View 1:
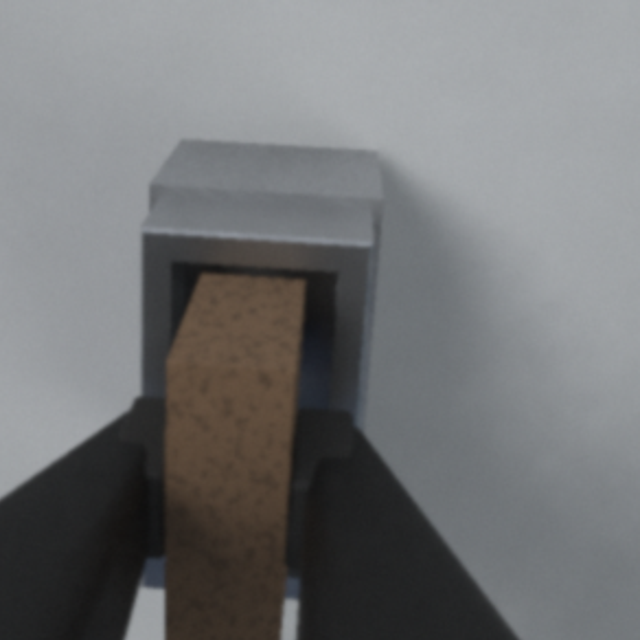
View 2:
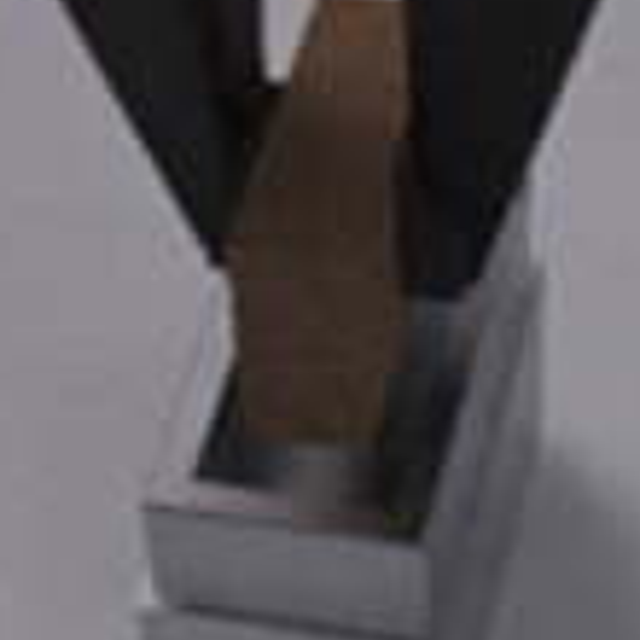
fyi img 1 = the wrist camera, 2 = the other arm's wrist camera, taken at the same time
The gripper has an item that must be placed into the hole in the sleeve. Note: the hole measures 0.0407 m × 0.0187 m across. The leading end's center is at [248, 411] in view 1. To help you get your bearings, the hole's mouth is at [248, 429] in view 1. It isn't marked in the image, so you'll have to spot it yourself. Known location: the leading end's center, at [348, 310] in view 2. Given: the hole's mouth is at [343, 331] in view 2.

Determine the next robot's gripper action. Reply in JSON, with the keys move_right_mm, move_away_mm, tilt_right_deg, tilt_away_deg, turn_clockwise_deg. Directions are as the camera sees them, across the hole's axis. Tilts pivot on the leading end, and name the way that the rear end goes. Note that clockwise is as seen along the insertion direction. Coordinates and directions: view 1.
{"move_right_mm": 0.4, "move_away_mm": 2.4, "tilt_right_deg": 0, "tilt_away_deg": 0, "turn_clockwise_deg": 0}

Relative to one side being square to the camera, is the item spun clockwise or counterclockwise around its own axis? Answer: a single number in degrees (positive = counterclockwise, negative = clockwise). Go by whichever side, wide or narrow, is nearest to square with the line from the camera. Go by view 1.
+8
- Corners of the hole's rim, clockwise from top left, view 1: [171, 261], [339, 272], [317, 579], [168, 568]
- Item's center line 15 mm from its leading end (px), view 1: [234, 480]
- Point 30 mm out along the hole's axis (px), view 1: [217, 594]
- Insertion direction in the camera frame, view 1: [0.06, -0.34, 0.94]
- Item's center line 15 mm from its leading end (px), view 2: [342, 191]
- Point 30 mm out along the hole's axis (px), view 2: [329, 81]
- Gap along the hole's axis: 0.000 m
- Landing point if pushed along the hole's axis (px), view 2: [348, 312]
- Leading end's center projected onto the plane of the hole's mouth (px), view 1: [248, 410]
